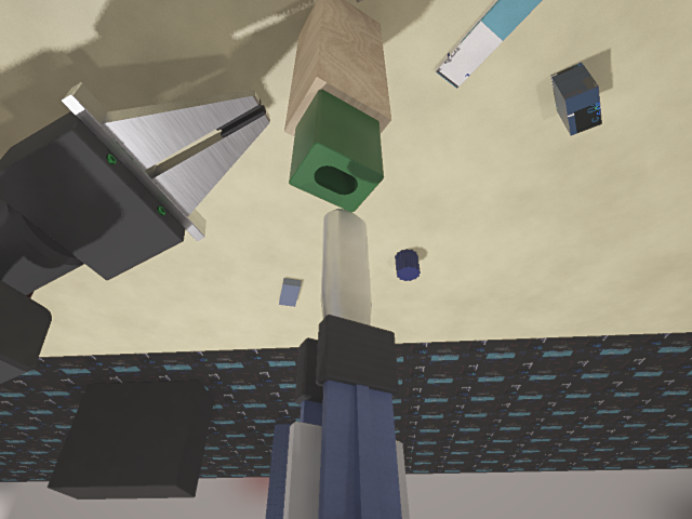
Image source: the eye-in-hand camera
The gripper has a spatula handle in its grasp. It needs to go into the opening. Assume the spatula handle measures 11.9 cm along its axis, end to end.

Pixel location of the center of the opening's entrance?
x=336, y=180
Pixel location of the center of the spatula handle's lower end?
x=344, y=216
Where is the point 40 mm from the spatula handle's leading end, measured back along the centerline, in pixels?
x=346, y=304
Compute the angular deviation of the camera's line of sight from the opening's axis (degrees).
40.3°
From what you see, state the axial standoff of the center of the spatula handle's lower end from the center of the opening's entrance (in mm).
17.3 mm
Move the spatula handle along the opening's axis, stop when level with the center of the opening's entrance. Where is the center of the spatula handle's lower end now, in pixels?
x=345, y=185
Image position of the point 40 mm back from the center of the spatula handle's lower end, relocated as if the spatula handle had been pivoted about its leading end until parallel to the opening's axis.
x=344, y=307
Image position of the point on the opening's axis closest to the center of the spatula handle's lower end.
x=335, y=211
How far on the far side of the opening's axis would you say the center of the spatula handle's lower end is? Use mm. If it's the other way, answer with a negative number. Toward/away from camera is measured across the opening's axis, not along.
2.1
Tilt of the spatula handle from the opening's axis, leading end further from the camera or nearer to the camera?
further
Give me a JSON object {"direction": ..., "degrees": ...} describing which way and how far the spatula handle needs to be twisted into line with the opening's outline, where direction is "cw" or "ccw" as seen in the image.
{"direction": "cw", "degrees": 3.3}
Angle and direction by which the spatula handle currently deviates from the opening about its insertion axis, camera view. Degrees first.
3.3° counterclockwise
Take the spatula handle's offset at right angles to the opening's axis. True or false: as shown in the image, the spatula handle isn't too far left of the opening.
True
